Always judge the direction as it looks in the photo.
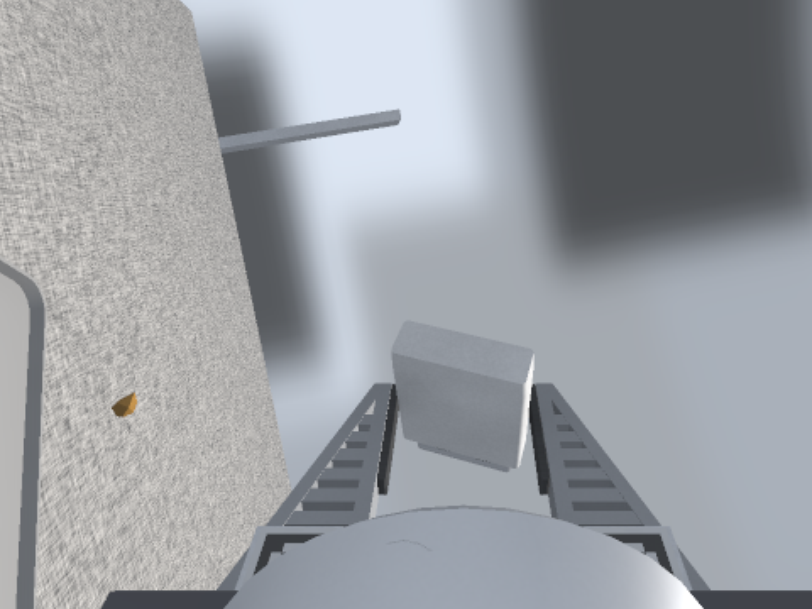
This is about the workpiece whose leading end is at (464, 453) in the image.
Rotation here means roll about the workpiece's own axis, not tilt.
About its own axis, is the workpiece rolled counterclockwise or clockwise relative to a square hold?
Clockwise
